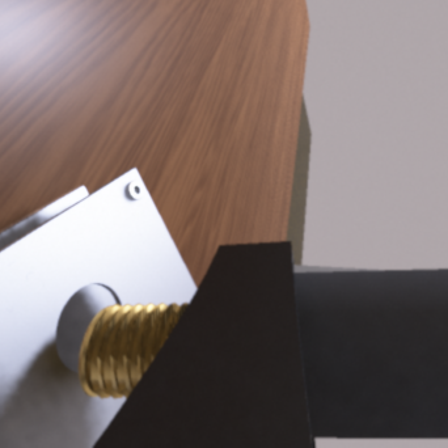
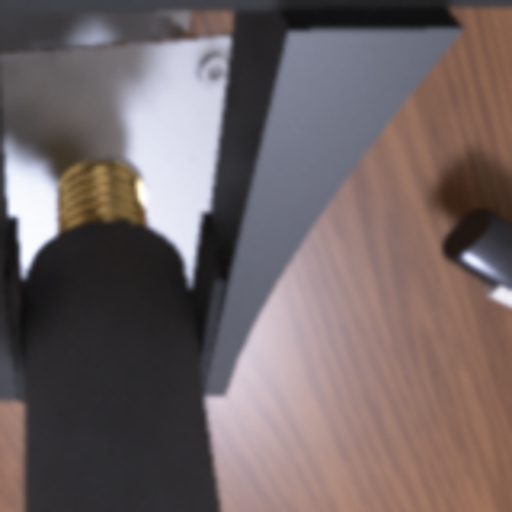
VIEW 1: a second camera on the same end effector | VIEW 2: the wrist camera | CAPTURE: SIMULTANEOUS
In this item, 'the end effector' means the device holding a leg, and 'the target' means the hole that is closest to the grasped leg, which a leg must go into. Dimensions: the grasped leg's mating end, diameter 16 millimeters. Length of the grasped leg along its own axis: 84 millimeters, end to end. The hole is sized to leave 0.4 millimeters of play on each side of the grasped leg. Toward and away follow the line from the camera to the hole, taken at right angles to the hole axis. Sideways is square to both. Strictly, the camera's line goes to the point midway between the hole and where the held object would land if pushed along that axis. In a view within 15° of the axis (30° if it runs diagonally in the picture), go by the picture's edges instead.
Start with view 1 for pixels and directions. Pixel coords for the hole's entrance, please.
(93, 325)
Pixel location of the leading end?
(102, 348)
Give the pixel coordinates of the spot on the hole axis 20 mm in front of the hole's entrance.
(165, 314)
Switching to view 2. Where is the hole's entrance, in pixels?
(102, 198)
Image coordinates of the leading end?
(99, 193)
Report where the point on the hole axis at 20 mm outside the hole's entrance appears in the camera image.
(141, 255)
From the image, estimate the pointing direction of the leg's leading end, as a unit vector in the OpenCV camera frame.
[-0.03, -0.74, 0.67]
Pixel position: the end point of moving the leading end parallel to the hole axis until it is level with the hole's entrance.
(90, 180)
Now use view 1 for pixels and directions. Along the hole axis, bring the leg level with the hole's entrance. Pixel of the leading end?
(84, 350)
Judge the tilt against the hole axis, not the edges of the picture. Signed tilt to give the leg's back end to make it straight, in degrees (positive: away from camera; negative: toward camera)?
-17°
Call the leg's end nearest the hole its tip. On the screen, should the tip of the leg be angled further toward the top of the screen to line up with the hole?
No
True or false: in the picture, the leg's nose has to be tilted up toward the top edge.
False
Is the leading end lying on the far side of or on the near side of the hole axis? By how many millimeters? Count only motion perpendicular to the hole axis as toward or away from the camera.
1.4 mm to the near side
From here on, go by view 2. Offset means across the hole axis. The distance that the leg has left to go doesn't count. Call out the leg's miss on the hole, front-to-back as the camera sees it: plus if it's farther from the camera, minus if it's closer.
-4.7 mm
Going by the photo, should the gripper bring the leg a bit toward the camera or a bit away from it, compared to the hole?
A bit away from the camera, 4.7 mm.
